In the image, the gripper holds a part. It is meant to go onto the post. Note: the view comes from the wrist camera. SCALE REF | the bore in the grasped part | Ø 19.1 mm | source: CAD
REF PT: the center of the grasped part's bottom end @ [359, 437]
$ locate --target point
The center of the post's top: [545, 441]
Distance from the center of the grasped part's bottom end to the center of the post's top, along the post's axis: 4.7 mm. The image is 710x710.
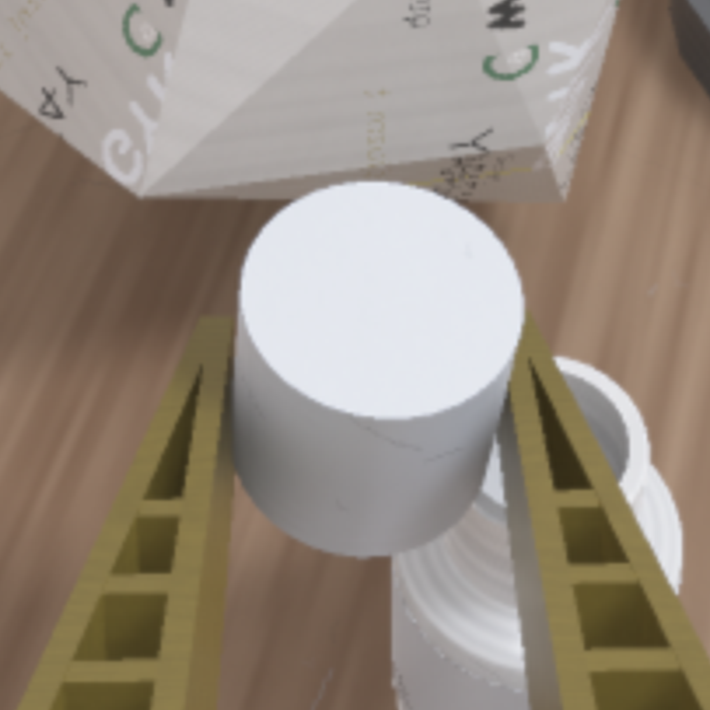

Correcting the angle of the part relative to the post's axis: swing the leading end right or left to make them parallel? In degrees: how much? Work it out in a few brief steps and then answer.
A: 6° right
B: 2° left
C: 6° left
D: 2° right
Leading end at [359, 437]
20 mm back along its center line: [382, 295]
If it were straight, that would be at [356, 295]
The difference has a component of 25.8 px right
At about 12.84 px/mm, that's 25.8 / 12.84 = 2.0 mm
Its top leans asin(2.0 / 20) = 6° that way, so its leading end points left
Answer: A

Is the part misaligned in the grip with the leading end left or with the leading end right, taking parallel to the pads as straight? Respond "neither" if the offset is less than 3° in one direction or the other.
left

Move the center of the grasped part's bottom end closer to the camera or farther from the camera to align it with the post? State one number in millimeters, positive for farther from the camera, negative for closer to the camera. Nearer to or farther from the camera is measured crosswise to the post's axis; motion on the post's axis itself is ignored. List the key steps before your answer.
Leading end at [359, 437], post at [545, 441]
Gap along the axis ≈ 4.7 mm
Pushed straight on, it lands at [360, 467]
Its miss has a component of 35.4 px closer to the camera
Scale that way ≈ 10.33 px/mm
Offset = 35.4 / 10.33 = 3.4 mm
Answer: 3.4
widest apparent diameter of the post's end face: 207 px
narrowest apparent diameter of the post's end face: 180 px
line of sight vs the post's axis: 32°
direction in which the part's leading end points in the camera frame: [-0.09, 0.75, 0.65]
